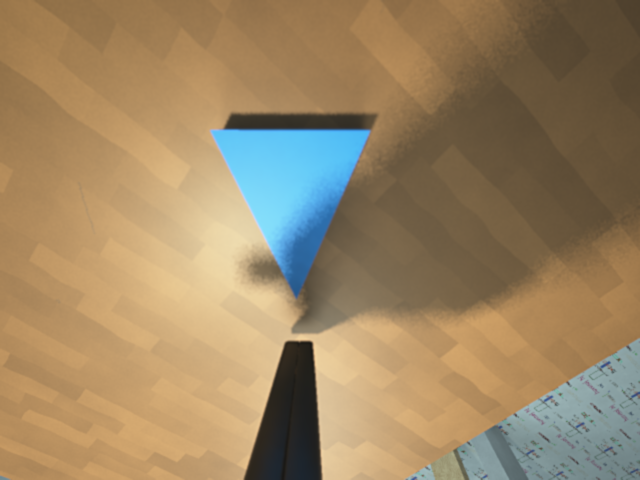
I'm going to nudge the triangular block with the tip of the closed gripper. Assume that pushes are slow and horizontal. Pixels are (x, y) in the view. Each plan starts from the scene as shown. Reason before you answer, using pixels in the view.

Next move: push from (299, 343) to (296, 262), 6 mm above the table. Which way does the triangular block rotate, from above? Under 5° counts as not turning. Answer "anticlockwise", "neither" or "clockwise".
Center of mass: (294, 192)
The line of the push goes through the center of mass.
That leaves almost no lever to turn it.
Answer: neither

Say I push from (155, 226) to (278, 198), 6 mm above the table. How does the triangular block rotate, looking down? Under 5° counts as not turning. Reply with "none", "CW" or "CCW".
Center of mass: (294, 192)
Looking along the push, its line passes 1 mm right of the center of mass.
That leaves almost no lever to turn it.
Answer: none

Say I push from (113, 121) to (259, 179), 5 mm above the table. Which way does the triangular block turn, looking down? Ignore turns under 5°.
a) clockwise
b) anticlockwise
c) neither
Center of mass: (294, 192)
Looking along the push, its line passes 1 mm right of the center of mass.
The fingertip meets that side 44° from head-on, so it slides along it, and the force ends up left of the center of mass.
That turns it clockwise.
Answer: a

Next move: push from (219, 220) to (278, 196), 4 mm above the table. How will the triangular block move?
Center of mass: (294, 192)
The line of the push goes through the center of mass.
That leaves almost no lever to turn it.
Answer: It slides along with almost no turn.

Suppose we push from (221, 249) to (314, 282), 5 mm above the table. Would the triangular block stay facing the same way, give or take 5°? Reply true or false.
Center of mass: (294, 192)
Looking along the push, its line passes 33 mm right of the center of mass.
Pushing on the right turns it counterclockwise.
Answer: false

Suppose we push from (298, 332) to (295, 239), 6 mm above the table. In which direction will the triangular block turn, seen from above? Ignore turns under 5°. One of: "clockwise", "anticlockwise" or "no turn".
Center of mass: (294, 192)
The line of the push goes through the center of mass.
That leaves almost no lever to turn it.
Answer: no turn

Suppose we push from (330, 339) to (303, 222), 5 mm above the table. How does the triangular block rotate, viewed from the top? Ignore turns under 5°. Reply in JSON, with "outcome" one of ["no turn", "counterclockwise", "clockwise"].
Center of mass: (294, 192)
Looking along the push, its line passes 1 mm right of the center of mass.
The fingertip meets that side 57° from head-on, so it slides along it, and the force ends up left of the center of mass.
That turns it clockwise.
Answer: {"outcome": "clockwise"}

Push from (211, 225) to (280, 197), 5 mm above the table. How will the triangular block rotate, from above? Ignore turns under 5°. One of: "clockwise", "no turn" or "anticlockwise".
Center of mass: (294, 192)
The line of the push goes through the center of mass.
That leaves almost no lever to turn it.
Answer: no turn
